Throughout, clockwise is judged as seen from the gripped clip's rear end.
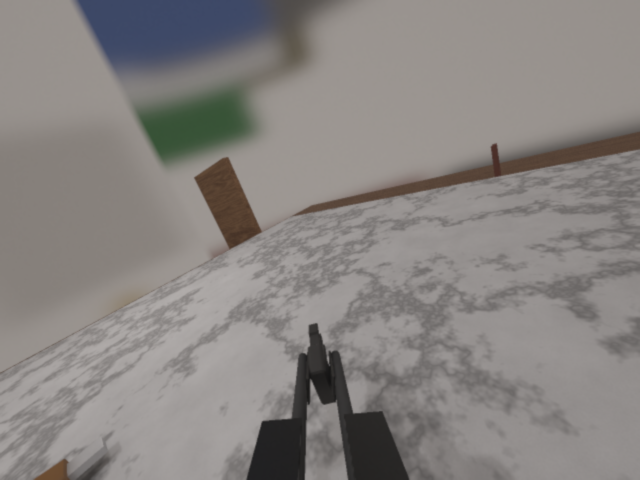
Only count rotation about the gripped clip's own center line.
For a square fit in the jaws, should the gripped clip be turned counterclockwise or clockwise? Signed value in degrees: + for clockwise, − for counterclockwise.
11.3
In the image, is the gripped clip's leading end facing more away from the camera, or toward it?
Away
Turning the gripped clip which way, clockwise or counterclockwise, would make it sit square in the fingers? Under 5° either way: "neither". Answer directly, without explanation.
Clockwise
